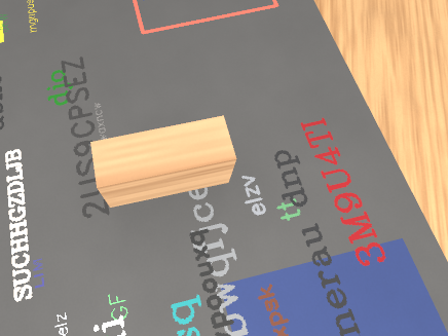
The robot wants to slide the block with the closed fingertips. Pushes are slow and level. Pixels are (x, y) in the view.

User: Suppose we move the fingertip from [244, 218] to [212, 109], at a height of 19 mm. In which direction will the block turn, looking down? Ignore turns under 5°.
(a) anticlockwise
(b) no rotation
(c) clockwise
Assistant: a
